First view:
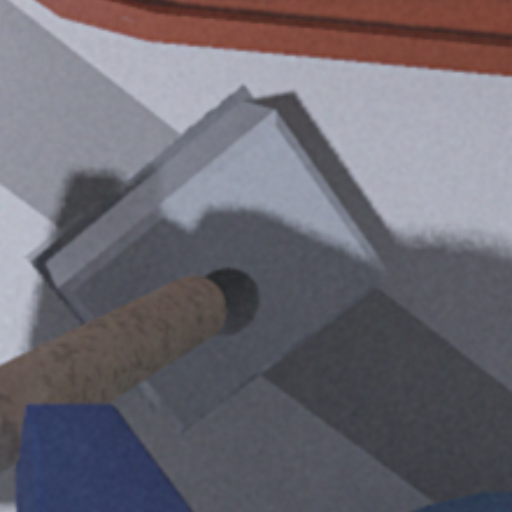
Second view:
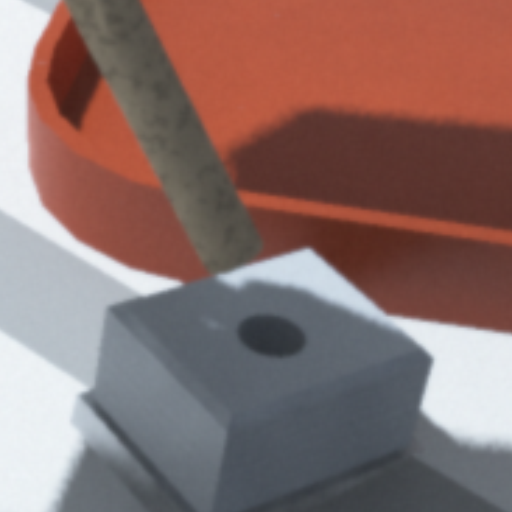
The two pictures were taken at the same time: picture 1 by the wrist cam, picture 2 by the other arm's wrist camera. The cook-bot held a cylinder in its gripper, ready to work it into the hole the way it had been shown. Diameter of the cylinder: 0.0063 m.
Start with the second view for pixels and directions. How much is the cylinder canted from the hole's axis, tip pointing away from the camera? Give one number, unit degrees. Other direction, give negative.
0
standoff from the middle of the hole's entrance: 7.8 mm
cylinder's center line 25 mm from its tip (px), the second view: (123, 41)
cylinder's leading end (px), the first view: (193, 309)
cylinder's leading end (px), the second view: (234, 255)
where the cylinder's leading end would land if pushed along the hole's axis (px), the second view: (222, 318)
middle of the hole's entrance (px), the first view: (224, 302)
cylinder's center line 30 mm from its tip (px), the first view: (48, 390)
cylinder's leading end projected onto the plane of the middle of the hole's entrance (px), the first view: (175, 289)

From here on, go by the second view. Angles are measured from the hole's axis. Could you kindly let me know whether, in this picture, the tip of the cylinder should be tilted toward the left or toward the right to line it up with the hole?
The tip should be tilted toward the left.

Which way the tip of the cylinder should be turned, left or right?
It should be turned to the left.

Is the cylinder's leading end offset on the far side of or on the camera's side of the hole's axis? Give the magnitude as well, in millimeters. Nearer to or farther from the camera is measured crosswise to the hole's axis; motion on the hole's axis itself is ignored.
far side, 1.2 mm

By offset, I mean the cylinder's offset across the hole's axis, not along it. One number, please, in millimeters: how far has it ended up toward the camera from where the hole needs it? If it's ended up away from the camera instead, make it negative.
-1.2 mm
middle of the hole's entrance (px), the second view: (271, 335)
